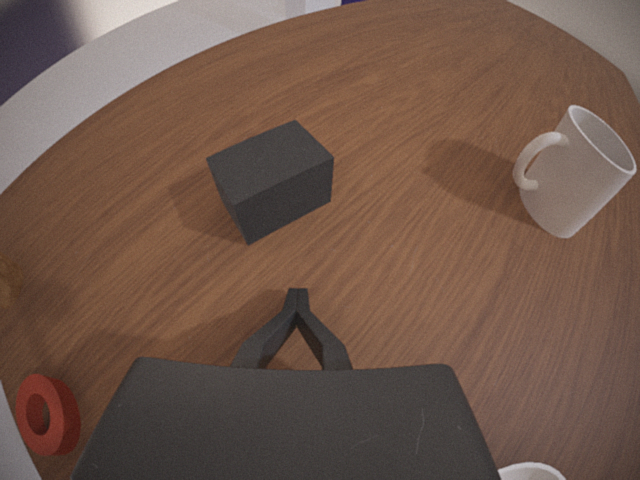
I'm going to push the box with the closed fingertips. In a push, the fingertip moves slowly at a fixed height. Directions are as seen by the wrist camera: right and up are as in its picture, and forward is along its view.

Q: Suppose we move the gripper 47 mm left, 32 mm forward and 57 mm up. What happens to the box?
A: It slides, and turns clockwise by about 30° (seen from above).

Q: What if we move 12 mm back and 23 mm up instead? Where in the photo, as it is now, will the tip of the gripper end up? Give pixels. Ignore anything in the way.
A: (296, 261)
